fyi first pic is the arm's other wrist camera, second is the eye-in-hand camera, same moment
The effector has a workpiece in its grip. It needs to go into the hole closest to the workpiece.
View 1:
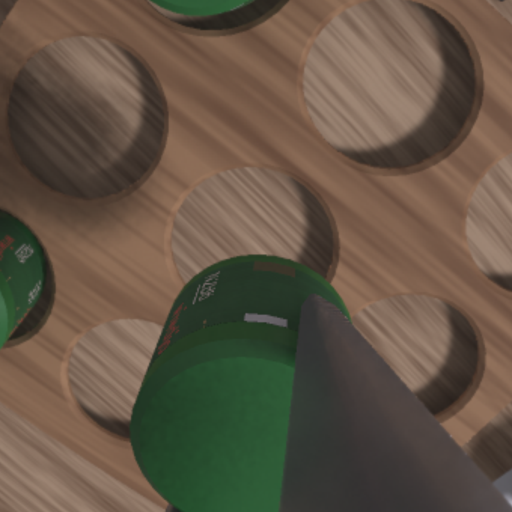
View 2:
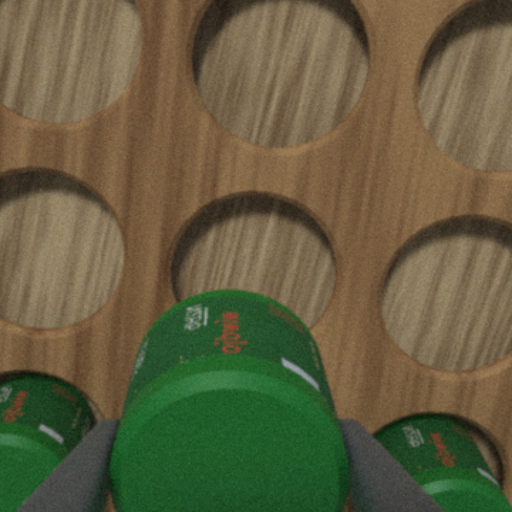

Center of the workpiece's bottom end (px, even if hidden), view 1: [260, 338]
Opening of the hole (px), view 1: [251, 248]
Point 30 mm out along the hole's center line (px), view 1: [242, 290]
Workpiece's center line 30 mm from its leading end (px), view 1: [250, 420]
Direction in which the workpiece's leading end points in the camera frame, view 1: [0.02, -0.42, 0.91]
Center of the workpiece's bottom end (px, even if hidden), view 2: [228, 373]
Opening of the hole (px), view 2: [253, 277]
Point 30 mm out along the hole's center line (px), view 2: [257, 319]
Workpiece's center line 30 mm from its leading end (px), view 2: [229, 455]
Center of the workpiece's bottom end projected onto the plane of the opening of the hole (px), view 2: [227, 268]
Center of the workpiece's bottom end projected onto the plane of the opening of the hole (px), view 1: [273, 233]
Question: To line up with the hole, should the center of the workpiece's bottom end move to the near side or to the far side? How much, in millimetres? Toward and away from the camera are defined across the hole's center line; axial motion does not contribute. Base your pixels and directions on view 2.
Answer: Far side, 3 mm
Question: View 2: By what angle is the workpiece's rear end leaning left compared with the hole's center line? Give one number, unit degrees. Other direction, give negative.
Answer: 0
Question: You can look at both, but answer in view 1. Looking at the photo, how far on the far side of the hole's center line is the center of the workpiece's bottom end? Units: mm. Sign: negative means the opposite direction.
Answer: -6
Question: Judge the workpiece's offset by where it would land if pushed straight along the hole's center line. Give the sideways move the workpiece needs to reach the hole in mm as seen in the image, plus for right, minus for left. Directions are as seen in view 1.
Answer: -6 mm
